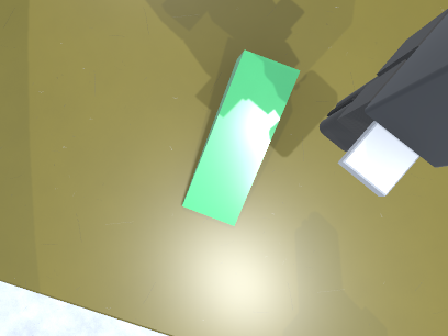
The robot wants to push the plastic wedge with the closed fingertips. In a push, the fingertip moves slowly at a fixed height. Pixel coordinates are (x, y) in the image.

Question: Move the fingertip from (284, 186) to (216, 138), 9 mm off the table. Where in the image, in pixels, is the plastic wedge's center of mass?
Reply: (245, 121)

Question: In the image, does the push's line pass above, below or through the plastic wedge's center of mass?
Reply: Below it

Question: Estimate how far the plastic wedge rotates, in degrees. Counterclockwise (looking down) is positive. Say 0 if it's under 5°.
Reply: -48
